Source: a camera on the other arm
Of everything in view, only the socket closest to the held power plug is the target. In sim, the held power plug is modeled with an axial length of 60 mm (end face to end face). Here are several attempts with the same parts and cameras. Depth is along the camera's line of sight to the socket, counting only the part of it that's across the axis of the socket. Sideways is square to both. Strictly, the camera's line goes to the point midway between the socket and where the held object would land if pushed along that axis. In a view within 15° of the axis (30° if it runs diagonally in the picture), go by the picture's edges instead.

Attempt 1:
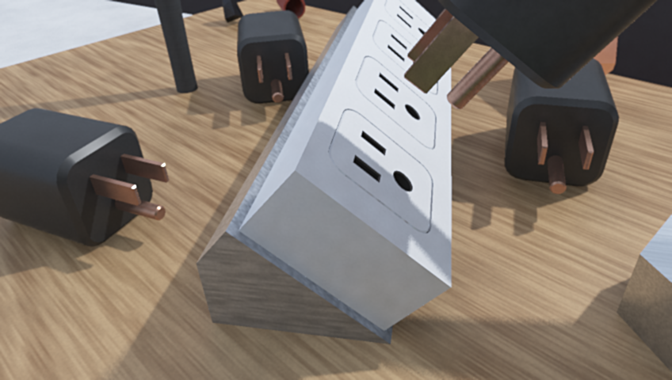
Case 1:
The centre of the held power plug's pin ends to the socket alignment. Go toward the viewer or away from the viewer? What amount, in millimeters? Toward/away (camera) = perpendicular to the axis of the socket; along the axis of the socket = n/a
2 mm away
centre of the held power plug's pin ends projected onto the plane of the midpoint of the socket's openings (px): (366, 152)
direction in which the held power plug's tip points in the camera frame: [-0.57, 0.62, 0.54]

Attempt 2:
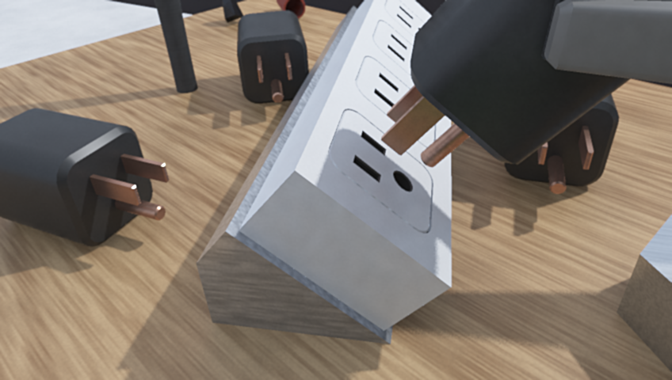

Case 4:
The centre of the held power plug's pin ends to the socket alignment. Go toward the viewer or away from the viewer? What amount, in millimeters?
0 mm
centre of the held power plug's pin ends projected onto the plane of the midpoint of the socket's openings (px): (385, 167)
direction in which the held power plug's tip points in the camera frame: [-0.60, 0.58, 0.55]
